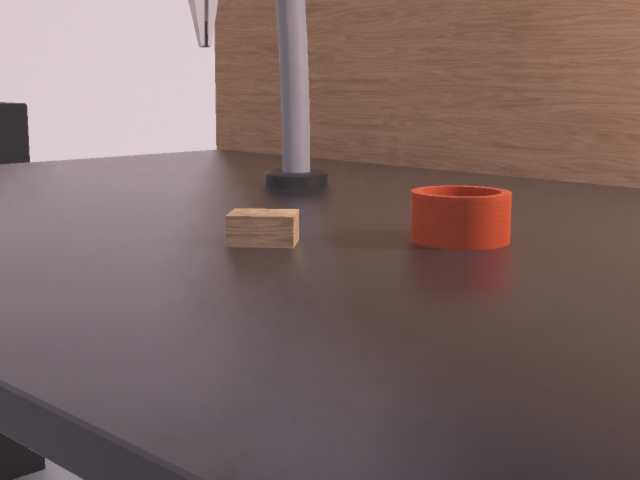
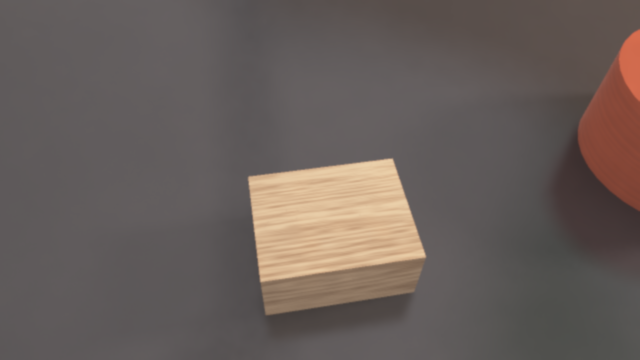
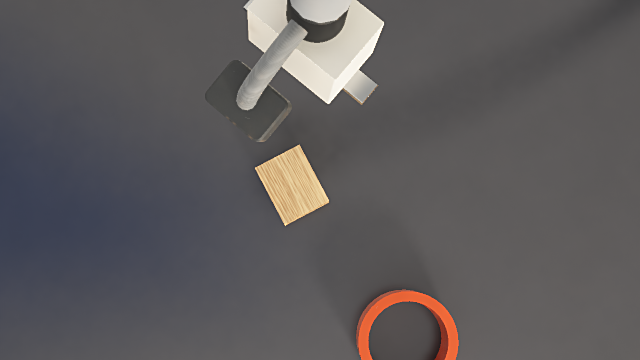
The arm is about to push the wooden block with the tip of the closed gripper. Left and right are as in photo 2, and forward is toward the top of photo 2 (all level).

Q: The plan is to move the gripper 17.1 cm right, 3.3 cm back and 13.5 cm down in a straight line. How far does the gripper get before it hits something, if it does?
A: All the way
